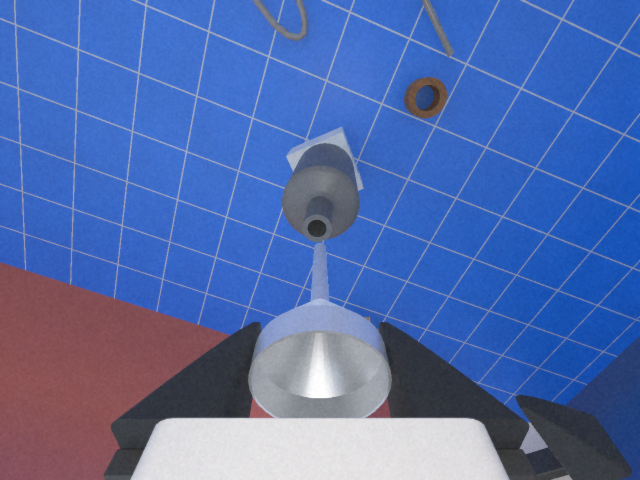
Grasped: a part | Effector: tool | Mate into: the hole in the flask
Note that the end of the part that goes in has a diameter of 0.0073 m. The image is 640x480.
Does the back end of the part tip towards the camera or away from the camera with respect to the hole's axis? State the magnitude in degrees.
Away, 1 degree

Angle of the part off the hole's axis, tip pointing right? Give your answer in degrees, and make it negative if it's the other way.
-3

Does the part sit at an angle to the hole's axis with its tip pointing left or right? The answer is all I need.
Left

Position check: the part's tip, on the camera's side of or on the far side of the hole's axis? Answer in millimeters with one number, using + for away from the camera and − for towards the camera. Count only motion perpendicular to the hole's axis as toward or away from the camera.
1

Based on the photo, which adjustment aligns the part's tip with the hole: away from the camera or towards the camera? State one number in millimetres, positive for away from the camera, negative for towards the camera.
-1

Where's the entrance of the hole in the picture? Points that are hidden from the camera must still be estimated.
[317, 228]

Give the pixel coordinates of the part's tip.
[320, 247]

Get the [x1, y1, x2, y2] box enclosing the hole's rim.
[307, 219, 326, 237]

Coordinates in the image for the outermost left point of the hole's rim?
[307, 227]

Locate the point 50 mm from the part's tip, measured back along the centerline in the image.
[320, 314]

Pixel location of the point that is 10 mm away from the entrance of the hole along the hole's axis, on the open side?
[315, 236]

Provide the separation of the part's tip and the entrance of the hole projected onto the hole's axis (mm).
21 mm

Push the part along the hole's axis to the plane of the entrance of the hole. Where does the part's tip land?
[322, 230]
